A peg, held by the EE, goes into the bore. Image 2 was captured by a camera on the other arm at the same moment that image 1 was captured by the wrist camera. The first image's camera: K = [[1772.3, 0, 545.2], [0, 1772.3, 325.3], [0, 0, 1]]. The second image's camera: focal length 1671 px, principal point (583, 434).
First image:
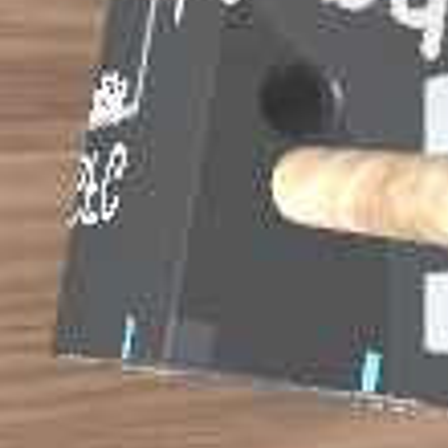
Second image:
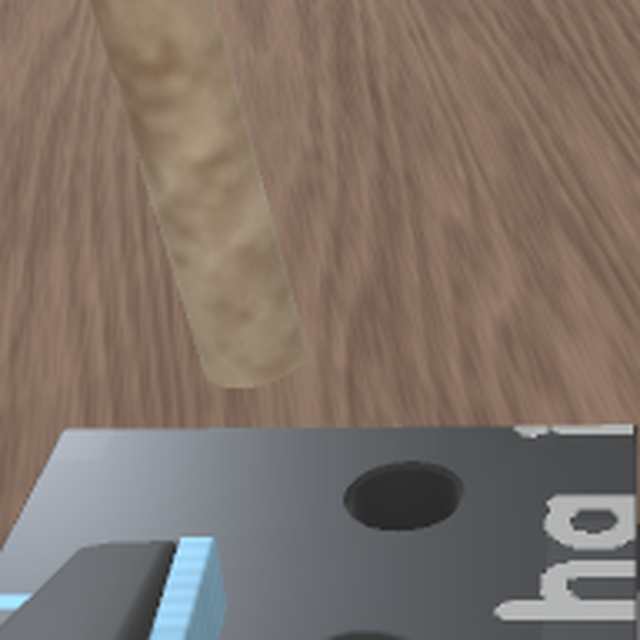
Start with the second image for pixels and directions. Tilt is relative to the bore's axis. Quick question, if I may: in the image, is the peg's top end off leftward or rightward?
It is off 6° leftward.
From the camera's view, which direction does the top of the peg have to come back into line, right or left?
Right
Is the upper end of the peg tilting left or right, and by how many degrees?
Left, 6 degrees
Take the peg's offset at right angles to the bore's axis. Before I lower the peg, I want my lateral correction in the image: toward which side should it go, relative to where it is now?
The right.
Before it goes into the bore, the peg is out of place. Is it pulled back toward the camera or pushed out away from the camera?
Pushed out
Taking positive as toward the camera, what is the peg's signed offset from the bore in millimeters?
-4.8 mm
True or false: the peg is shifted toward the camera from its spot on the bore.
False
